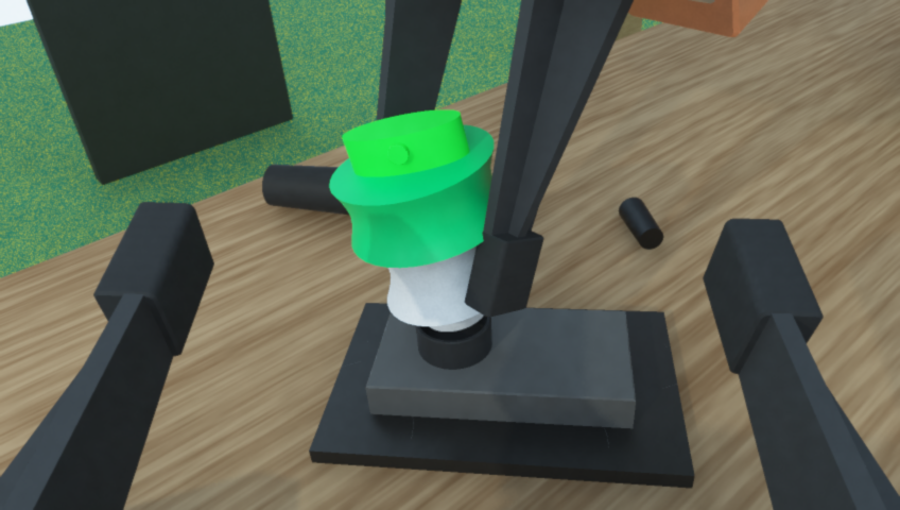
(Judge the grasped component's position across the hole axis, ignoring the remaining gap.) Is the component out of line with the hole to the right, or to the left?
right
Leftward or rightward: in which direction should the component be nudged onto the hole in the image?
Leftward
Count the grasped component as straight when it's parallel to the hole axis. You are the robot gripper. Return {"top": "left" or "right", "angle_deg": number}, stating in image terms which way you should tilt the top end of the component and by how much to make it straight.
{"top": "right", "angle_deg": 9.9}
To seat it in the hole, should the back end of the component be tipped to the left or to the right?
right
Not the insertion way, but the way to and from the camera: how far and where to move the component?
3.6 mm farther from the camera
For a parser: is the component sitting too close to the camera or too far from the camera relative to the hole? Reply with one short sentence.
It is too close to the camera.
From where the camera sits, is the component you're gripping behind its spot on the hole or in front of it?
In front
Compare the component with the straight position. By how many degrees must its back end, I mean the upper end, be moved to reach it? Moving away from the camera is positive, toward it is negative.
-1.8°
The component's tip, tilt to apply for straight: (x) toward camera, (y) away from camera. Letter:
y
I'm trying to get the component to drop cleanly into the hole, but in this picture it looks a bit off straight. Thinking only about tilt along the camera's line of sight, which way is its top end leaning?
Away from the camera
